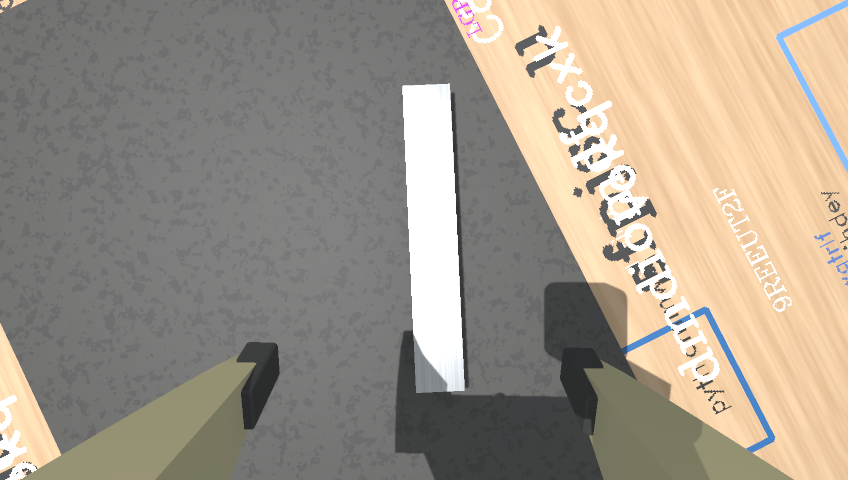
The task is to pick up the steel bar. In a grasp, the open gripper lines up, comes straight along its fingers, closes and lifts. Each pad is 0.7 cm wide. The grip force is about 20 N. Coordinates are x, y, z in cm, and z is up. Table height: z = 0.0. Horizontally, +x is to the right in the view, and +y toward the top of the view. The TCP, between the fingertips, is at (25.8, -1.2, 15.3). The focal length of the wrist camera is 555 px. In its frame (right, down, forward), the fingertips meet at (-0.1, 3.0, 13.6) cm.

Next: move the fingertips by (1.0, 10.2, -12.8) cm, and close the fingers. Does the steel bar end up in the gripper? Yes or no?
No

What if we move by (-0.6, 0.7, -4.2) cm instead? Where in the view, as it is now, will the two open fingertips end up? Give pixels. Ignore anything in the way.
(294, 315) and (509, 319)

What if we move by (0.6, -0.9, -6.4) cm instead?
(342, 352) and (534, 356)

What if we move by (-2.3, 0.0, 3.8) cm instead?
(96, 396) and (486, 402)

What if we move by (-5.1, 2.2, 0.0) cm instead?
(74, 268) and (354, 273)
